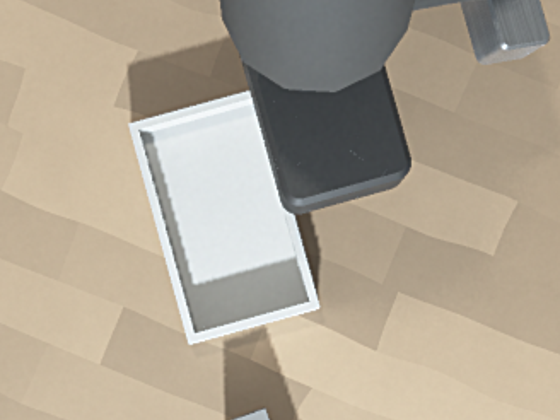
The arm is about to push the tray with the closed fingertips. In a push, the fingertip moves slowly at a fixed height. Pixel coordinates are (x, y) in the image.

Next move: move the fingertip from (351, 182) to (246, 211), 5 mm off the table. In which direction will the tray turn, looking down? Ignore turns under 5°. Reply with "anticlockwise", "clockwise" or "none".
none
